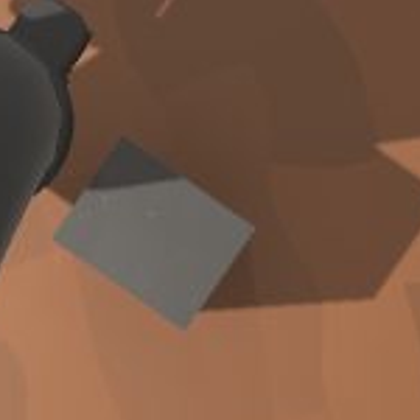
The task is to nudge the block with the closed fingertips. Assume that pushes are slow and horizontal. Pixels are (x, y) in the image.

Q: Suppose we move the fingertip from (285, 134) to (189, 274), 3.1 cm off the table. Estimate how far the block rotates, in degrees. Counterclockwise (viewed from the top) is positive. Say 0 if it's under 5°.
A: -57
